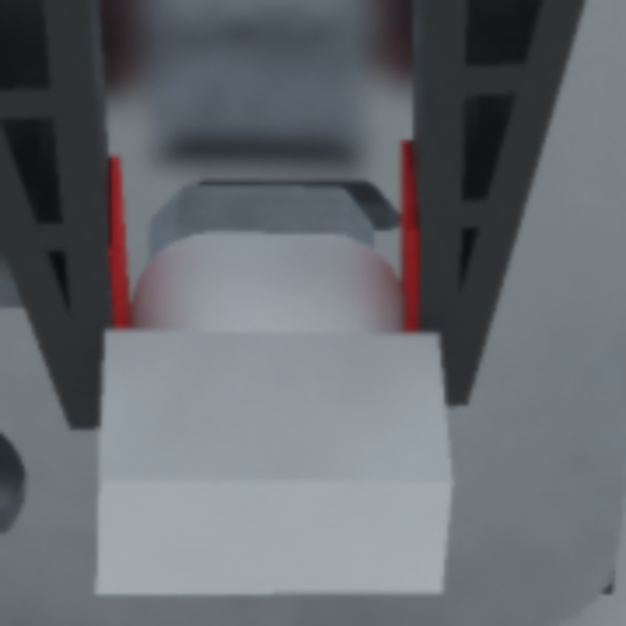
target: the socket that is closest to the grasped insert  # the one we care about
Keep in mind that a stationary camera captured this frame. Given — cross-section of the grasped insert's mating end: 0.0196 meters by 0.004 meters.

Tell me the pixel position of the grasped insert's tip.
(262, 203)
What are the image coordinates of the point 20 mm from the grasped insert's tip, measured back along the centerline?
(267, 339)
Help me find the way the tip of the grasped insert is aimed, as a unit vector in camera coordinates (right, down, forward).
[-0.15, -0.45, 0.88]
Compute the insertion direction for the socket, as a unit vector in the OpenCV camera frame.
[-0.14, -0.49, 0.86]
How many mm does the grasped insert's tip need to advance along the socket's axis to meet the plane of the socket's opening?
3.7 mm
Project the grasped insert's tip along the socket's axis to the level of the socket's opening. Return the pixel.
(261, 177)
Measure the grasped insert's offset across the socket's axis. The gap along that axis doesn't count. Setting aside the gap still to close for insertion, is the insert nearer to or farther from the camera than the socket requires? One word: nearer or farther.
nearer
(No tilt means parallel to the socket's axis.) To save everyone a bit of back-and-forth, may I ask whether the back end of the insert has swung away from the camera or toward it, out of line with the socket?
Toward
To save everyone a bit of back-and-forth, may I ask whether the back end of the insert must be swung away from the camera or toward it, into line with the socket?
Away
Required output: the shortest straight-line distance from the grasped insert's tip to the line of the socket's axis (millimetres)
3.6
